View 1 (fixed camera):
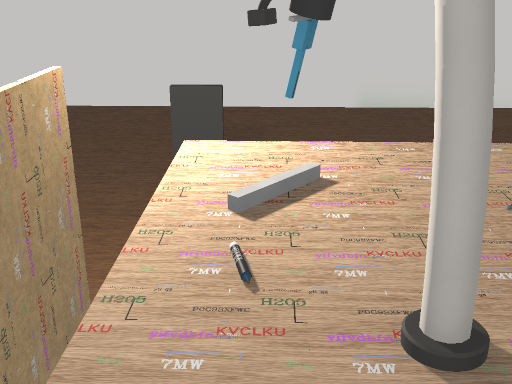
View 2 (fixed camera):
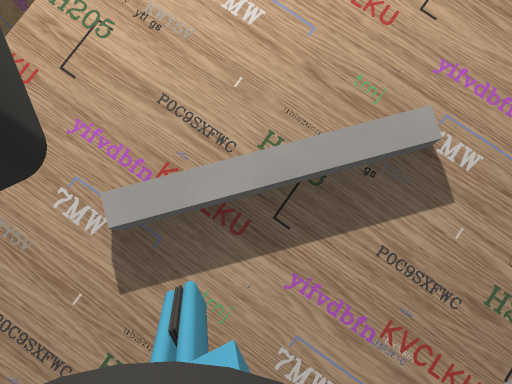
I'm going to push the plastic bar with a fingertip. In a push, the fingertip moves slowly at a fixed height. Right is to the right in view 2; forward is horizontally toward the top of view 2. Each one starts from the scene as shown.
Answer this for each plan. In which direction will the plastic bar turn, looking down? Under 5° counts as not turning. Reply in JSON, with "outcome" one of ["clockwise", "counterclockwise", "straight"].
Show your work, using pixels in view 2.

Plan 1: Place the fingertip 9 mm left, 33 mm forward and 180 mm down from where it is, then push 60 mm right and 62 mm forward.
Center of mass: (271, 169)
Path: (207, 235) to (293, 148)
Looking along the push, its line passes 1 mm right of the center of mass.
That leaves almost no lever to turn it.
Answer: {"outcome": "straight"}

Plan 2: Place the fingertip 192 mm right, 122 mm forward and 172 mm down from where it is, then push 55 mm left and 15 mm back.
Center of mass: (271, 169)
Path: (493, 107) to (416, 128)
The line of the push goes through the center of mass.
That leaves almost no lever to turn it.
Answer: {"outcome": "straight"}
